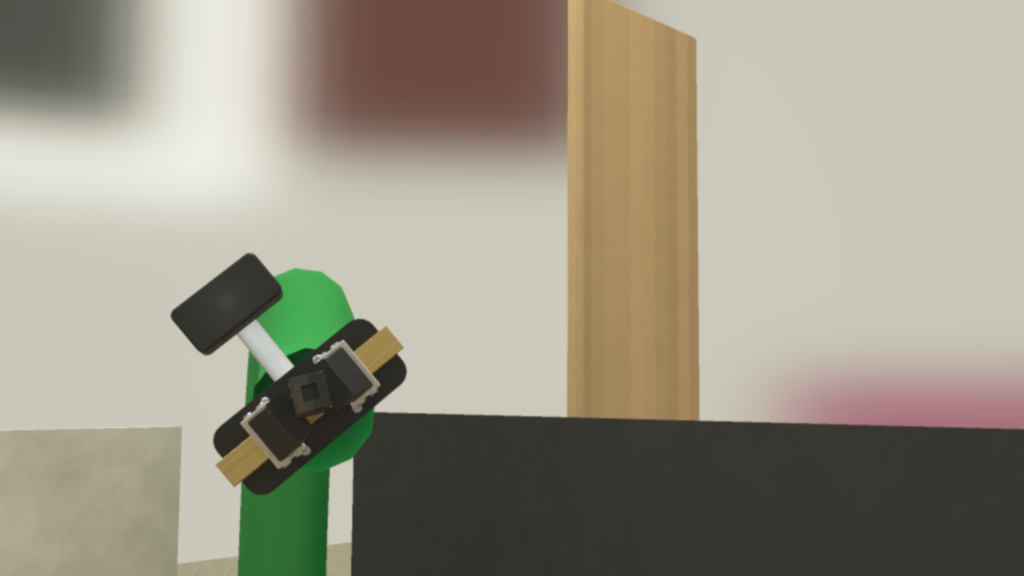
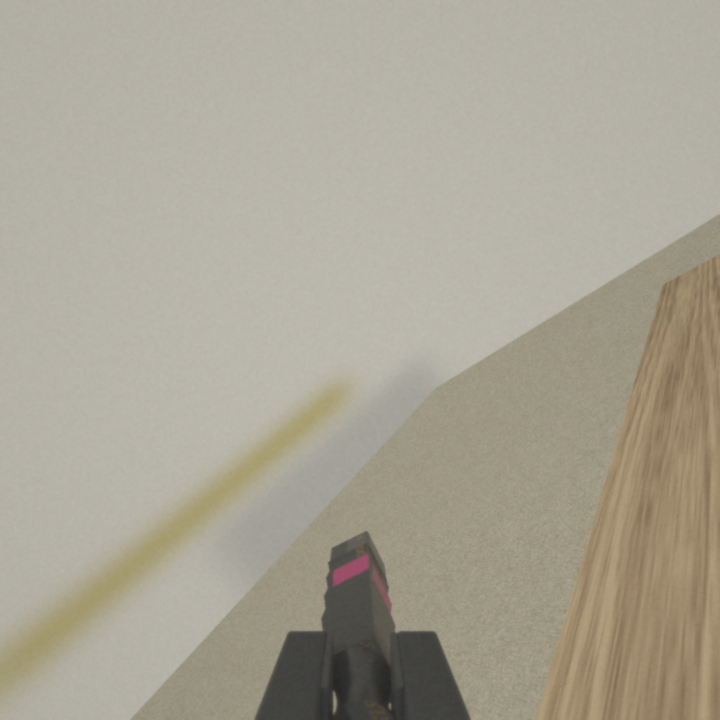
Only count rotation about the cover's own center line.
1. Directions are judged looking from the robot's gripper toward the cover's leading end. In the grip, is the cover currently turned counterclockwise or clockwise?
counterclockwise
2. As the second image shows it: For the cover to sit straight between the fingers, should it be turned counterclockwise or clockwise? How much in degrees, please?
26.0° clockwise
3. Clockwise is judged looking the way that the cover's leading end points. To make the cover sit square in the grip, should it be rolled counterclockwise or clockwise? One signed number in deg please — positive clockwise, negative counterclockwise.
26.0
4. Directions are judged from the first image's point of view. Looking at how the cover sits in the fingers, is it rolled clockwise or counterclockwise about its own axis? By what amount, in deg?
26.0° clockwise
